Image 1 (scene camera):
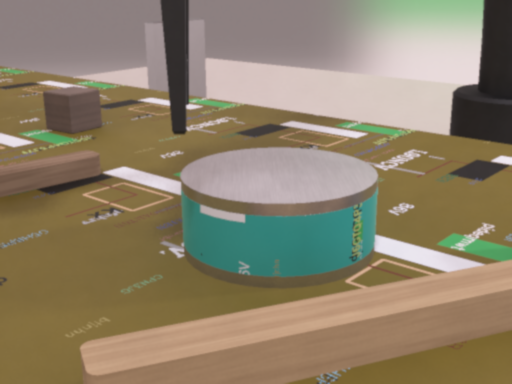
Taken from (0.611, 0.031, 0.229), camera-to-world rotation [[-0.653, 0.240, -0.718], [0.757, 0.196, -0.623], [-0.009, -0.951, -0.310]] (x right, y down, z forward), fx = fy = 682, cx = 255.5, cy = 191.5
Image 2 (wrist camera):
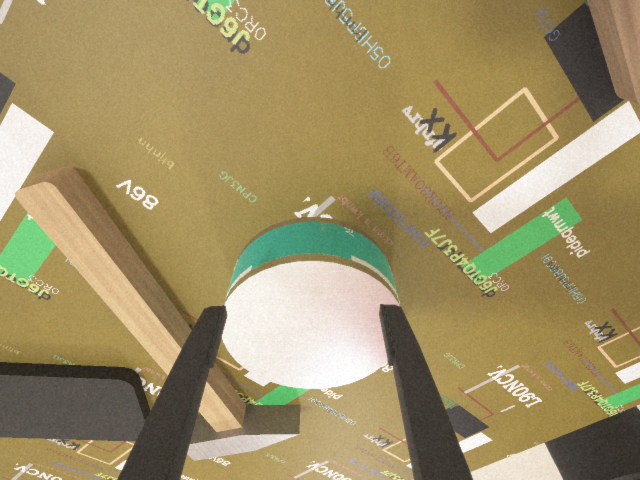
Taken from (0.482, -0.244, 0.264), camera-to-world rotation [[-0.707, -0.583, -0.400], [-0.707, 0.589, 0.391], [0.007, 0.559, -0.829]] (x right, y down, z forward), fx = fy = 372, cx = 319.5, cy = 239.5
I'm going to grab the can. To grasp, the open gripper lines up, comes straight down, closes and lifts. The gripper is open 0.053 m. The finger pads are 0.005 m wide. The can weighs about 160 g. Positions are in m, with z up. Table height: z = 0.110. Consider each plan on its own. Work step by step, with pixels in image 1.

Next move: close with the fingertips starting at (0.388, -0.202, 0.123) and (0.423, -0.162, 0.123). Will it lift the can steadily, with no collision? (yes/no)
Open fingertips: (196, 194) and (204, 233)
Their height above the table: 0.013 m
Way in: a finger hits the can at (208, 185).
Answer: no

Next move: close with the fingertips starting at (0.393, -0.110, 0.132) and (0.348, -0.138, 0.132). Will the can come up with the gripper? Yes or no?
Open fingertips: (348, 220) and (349, 181)
Their height above the table: 0.022 m
Way in: a finger hits the can at (355, 192).
Answer: No
